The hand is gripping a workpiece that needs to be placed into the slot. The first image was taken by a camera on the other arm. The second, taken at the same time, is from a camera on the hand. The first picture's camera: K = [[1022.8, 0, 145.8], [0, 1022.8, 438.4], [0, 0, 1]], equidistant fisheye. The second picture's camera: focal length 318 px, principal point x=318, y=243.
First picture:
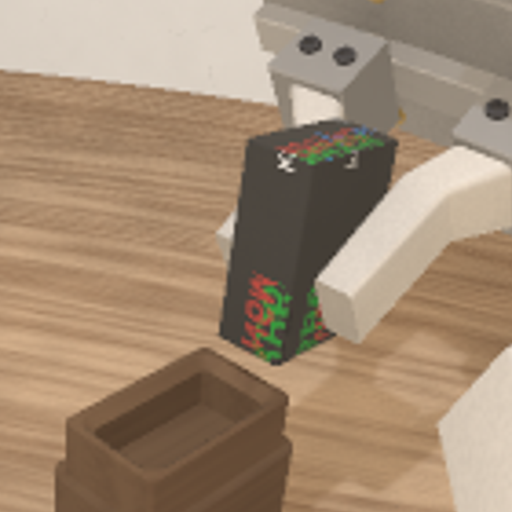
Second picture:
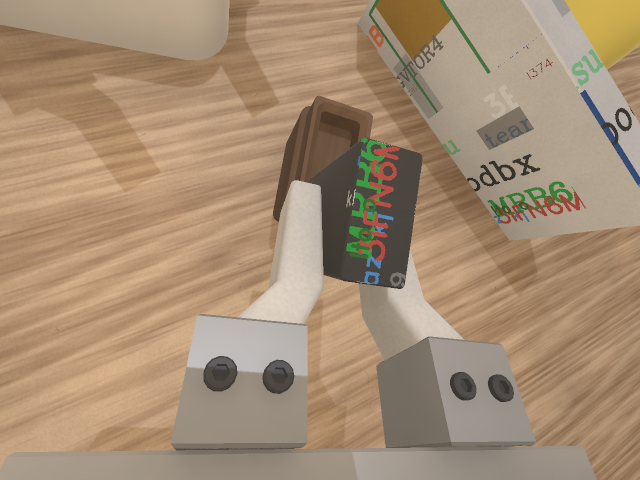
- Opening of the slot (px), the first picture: x=180, y=408
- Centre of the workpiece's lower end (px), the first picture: x=291, y=329
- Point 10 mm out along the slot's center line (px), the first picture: x=184, y=357
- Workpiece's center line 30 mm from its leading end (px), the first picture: x=321, y=168
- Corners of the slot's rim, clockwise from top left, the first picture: x=90, y=422, x=205, y=359, x=265, y=395, x=151, y=464
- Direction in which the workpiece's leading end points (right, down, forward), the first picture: [-0.10, 0.82, 0.57]
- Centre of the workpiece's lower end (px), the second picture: x=324, y=225
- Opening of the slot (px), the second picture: x=337, y=152
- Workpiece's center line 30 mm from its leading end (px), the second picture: x=371, y=216
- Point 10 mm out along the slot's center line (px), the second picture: x=349, y=139
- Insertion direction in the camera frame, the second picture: [-0.29, 0.09, 0.95]
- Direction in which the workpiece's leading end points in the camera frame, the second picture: [-0.29, 0.01, 0.96]
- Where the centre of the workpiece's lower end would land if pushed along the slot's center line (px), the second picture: x=319, y=228
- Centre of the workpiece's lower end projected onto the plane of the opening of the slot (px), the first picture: x=287, y=356

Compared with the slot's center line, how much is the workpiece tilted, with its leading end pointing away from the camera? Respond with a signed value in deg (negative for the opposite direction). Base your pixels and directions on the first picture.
-5

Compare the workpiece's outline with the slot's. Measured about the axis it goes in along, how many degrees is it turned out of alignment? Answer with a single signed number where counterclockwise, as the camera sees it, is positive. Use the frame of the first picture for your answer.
+2 degrees

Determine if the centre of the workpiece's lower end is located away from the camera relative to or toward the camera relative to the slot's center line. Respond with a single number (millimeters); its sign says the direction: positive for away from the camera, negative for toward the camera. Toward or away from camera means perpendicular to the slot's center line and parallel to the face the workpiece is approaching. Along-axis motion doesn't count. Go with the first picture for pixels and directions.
19

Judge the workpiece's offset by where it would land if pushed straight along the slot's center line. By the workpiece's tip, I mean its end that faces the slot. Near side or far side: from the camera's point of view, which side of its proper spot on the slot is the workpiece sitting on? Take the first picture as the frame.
Far side

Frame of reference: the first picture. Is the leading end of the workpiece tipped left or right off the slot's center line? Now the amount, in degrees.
Left, 2 deg

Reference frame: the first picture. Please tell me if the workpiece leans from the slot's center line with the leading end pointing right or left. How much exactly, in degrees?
Left, 2 deg

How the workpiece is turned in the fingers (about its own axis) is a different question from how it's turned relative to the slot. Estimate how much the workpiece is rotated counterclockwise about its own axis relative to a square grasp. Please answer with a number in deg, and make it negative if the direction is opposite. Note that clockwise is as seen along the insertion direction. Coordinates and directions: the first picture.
0
